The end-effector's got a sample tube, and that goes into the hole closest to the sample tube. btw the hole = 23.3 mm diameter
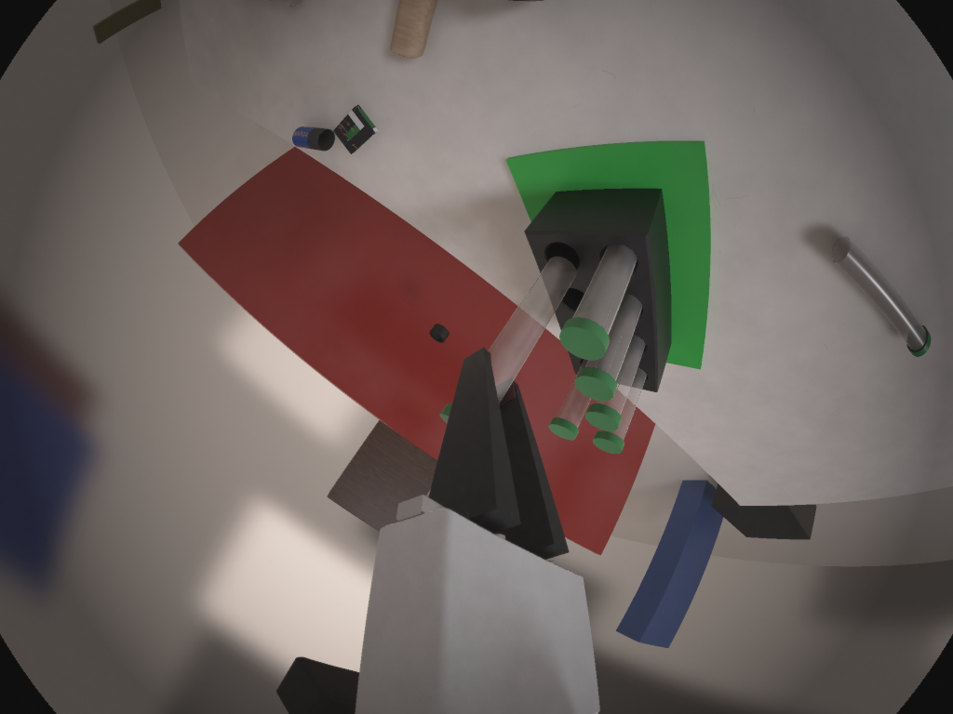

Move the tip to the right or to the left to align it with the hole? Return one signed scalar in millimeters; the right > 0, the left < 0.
-3.8
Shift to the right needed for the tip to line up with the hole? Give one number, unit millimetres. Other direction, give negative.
-3.8
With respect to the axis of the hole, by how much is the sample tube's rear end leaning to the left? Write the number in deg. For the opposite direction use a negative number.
1
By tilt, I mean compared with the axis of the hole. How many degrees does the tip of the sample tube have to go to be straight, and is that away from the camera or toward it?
2°, away from the camera
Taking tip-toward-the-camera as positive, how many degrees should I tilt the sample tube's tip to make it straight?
-2 degrees
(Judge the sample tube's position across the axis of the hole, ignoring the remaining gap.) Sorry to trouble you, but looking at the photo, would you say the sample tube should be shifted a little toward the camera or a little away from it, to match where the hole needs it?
toward
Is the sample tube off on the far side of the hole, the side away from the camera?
Yes
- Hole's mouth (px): [562, 257]
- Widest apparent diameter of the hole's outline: 35 px
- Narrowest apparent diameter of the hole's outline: 25 px
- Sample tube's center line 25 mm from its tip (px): [547, 292]
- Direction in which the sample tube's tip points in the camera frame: [0.53, -0.76, 0.37]
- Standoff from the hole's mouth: 4.1 mm
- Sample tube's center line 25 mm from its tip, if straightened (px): [548, 292]
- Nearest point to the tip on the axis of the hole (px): [559, 261]
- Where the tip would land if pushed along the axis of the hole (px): [564, 264]
